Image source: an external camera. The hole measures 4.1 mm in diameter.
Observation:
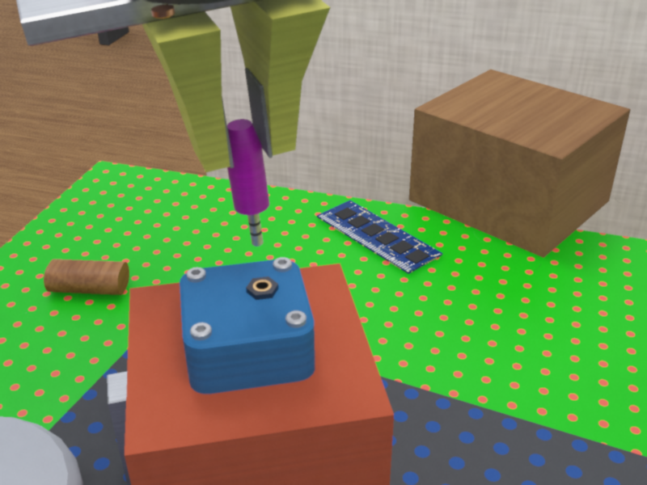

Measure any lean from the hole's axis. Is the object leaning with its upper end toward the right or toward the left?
Its upper end is leaning toward the left.
